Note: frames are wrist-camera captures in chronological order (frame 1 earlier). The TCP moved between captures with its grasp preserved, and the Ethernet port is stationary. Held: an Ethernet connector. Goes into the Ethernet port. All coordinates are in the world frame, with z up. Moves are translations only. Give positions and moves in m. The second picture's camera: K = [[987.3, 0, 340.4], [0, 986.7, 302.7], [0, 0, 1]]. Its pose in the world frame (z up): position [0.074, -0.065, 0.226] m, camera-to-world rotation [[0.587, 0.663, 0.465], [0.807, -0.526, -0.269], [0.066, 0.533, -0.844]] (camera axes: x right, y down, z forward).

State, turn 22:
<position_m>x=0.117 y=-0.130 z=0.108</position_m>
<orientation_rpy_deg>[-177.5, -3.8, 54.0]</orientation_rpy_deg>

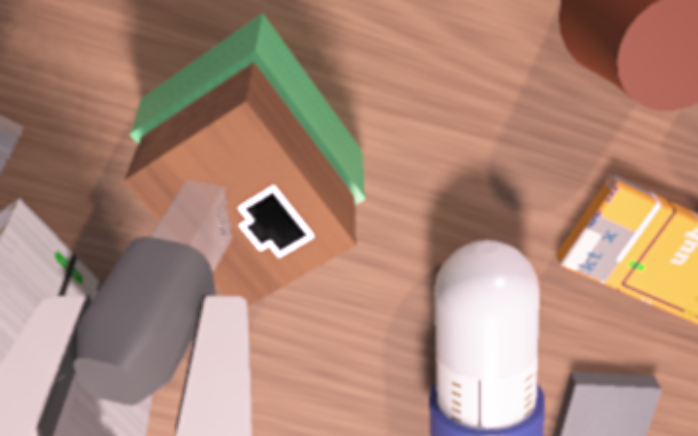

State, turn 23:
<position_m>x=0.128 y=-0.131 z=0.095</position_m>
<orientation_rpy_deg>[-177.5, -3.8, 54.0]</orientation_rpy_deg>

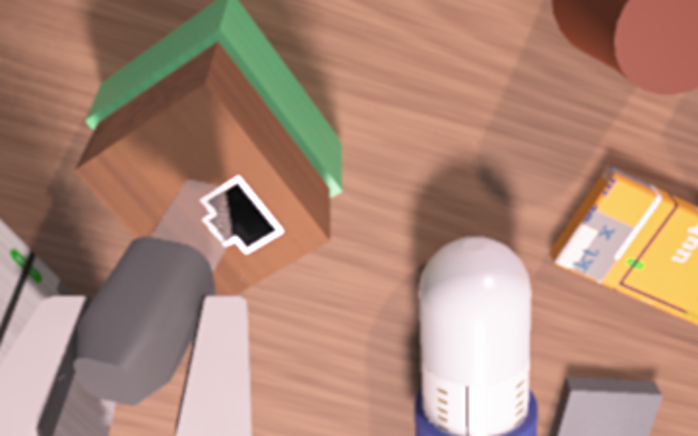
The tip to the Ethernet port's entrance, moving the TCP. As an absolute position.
x=0.136 y=-0.131 z=0.086
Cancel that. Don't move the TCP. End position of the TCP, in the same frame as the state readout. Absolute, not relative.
x=0.128 y=-0.131 z=0.095
